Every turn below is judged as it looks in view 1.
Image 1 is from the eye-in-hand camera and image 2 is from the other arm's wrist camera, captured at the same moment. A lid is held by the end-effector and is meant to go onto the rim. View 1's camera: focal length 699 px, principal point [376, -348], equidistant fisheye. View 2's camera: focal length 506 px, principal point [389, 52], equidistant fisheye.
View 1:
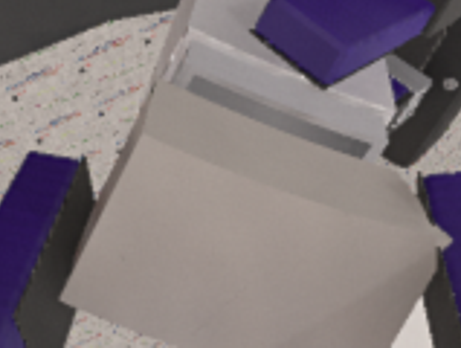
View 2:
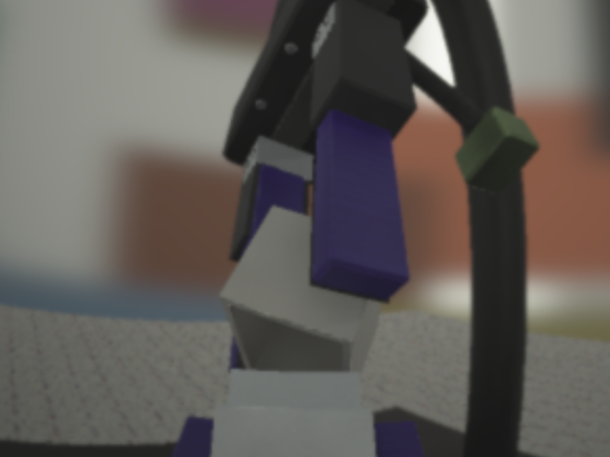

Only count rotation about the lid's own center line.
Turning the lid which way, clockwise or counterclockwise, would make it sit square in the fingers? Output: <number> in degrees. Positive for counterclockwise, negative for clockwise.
25

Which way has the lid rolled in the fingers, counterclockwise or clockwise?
Clockwise

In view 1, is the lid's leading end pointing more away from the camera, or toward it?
Away
